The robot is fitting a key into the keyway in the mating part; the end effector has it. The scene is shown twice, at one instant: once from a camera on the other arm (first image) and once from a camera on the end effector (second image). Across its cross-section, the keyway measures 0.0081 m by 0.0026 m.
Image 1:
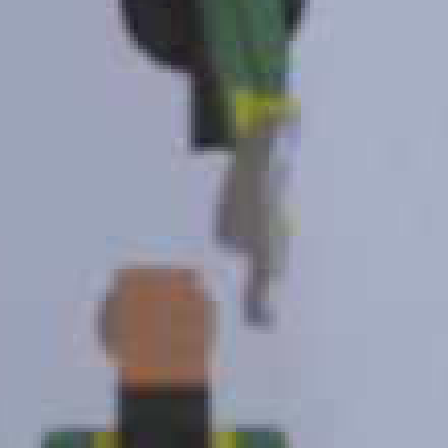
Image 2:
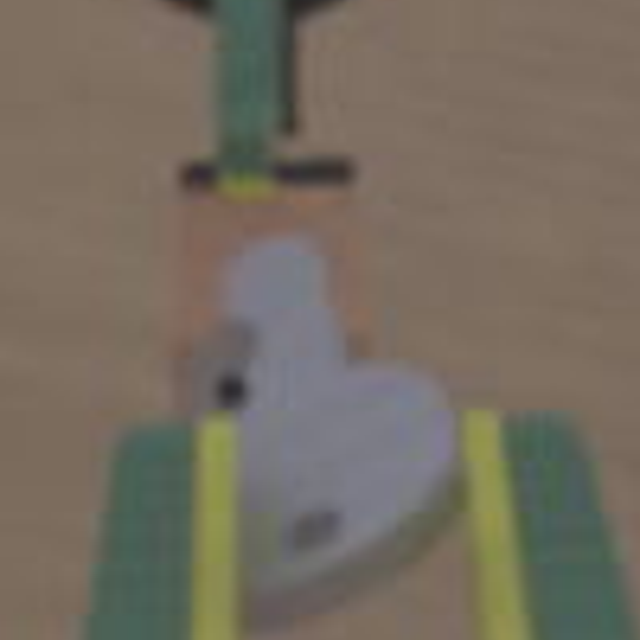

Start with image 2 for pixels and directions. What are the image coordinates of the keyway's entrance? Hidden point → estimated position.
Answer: [271, 389]
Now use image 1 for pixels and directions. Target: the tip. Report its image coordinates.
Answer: [265, 320]
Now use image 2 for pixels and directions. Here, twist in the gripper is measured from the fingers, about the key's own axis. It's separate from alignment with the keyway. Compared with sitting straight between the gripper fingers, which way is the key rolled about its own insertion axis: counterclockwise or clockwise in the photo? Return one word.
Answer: counterclockwise
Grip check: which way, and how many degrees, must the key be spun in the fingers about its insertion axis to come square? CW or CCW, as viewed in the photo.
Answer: CW 23°
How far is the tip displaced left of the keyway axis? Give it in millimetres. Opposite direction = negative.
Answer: 0.2
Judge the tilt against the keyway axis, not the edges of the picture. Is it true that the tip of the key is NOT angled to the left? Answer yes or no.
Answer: no
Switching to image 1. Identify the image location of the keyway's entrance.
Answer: [157, 323]
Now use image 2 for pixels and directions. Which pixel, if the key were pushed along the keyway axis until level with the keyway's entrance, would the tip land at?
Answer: [266, 250]
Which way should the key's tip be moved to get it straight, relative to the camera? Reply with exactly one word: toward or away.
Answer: toward
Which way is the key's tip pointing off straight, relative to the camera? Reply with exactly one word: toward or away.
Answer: away
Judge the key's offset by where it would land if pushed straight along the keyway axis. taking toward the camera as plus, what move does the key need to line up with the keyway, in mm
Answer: -11.8 mm
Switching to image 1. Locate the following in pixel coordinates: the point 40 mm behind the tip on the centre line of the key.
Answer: [254, 138]
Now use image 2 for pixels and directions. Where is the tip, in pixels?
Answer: [266, 252]
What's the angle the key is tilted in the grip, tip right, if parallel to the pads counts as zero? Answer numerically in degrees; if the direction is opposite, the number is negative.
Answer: -5
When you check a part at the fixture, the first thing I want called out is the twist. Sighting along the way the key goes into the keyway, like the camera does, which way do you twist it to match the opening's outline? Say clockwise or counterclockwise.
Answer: clockwise
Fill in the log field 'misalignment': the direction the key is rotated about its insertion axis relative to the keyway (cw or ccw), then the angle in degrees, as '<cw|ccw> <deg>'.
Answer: ccw 23
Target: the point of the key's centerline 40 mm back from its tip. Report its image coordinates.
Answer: [327, 579]
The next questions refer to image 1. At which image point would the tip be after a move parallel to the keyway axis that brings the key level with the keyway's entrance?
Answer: [266, 321]
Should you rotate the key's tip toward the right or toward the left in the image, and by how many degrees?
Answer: Toward the right, 3°
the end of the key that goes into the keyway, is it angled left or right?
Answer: left
